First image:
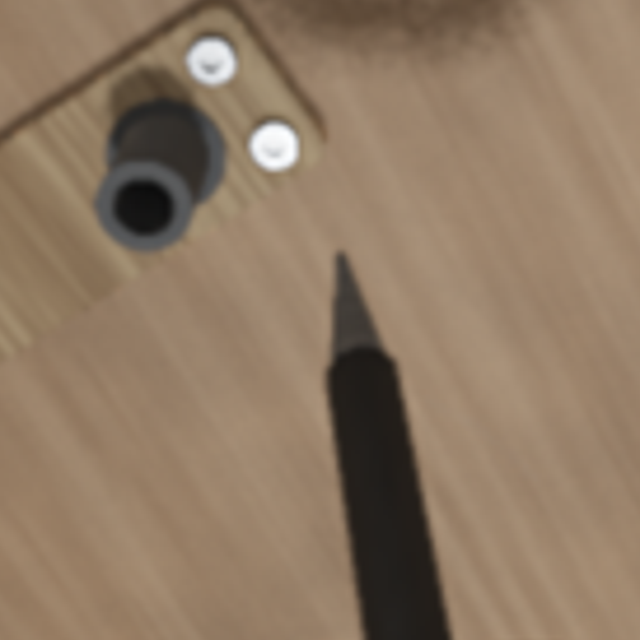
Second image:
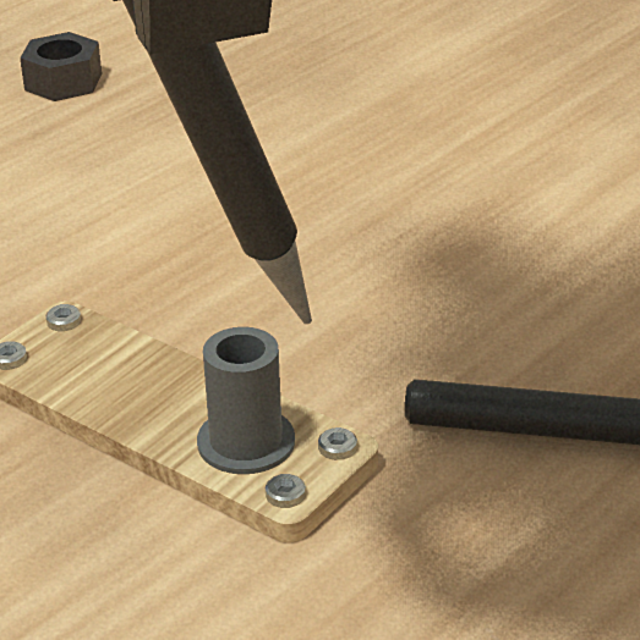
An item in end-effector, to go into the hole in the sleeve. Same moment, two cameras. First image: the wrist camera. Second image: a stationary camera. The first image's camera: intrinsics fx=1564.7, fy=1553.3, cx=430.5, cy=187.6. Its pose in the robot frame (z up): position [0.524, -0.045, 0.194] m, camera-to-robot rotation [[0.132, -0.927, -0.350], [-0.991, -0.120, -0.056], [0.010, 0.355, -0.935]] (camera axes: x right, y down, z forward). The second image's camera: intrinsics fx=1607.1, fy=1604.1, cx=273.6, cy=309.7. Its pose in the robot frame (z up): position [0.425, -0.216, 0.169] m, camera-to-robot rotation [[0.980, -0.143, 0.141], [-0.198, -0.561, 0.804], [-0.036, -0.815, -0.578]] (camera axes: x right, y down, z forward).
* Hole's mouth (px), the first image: [143, 207]
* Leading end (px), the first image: [340, 255]
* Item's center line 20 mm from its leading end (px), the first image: [365, 394]
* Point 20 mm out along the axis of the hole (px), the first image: [113, 276]
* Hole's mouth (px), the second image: [240, 348]
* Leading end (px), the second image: [307, 320]
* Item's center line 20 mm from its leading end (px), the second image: [262, 223]
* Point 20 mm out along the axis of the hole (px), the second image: [233, 238]
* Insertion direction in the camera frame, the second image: [0.04, 0.82, 0.58]
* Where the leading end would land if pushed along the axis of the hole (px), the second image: [311, 439]
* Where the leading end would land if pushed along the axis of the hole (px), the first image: [348, 186]
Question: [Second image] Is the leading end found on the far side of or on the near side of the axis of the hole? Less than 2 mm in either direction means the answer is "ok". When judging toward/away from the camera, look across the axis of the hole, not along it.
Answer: Near side
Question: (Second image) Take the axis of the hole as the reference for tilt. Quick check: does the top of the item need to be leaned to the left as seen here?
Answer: No.
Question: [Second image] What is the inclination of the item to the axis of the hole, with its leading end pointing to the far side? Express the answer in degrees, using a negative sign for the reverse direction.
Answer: 14.5
